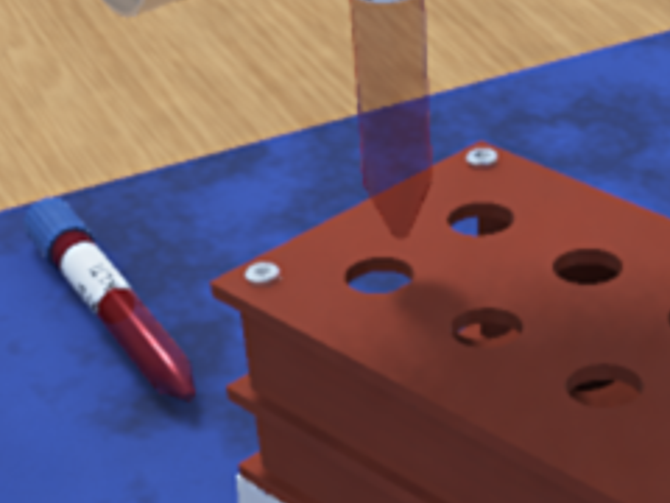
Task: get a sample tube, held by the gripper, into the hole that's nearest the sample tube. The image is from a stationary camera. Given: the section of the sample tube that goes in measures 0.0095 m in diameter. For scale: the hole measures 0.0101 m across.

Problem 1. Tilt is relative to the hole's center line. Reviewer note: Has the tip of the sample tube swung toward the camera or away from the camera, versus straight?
The tip has swung 4° away from the camera.

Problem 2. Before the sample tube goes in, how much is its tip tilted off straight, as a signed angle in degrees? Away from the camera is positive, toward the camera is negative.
+4°

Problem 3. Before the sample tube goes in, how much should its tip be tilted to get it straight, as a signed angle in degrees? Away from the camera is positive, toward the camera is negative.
-4°

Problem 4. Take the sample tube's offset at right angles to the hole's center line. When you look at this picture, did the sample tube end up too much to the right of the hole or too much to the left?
right
